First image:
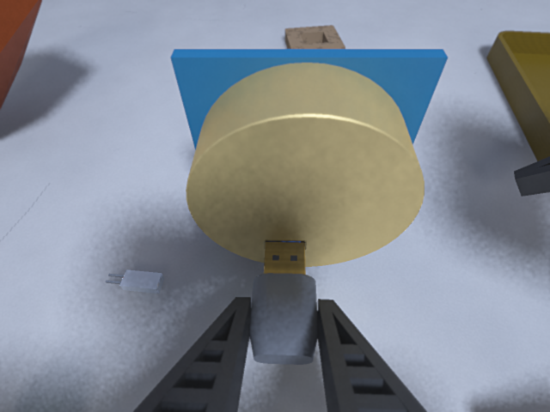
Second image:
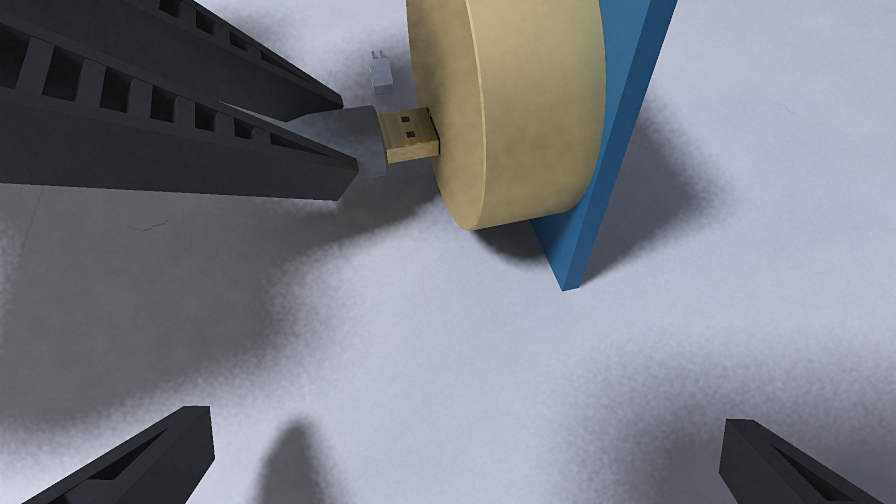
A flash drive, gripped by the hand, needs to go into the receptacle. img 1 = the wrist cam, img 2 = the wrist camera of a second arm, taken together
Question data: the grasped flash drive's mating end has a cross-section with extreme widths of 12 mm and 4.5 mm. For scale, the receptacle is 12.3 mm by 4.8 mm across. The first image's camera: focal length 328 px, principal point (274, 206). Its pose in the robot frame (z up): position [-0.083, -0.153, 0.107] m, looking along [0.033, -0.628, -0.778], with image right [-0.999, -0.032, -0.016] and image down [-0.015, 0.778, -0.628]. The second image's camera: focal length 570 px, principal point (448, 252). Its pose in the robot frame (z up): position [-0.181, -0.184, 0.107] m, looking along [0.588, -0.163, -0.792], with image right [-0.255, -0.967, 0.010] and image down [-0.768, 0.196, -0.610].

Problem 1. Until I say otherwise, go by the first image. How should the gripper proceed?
It's lined up and straight, so slide it straight in.
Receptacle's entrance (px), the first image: (285, 245)
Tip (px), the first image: (285, 245)
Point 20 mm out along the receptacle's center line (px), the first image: (284, 308)
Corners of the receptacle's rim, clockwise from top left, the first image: (264, 240), (305, 241), (304, 249), (265, 248)
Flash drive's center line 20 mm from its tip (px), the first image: (284, 308)
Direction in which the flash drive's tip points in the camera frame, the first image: [0.03, -0.78, 0.63]
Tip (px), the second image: (432, 130)
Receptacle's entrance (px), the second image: (433, 130)
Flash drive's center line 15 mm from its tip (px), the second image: (367, 141)
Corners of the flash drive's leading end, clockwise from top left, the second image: (426, 106), (439, 140), (439, 155), (427, 121)
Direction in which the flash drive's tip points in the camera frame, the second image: [0.97, -0.20, 0.16]
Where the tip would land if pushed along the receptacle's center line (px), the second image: (433, 130)
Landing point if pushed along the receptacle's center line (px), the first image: (285, 245)
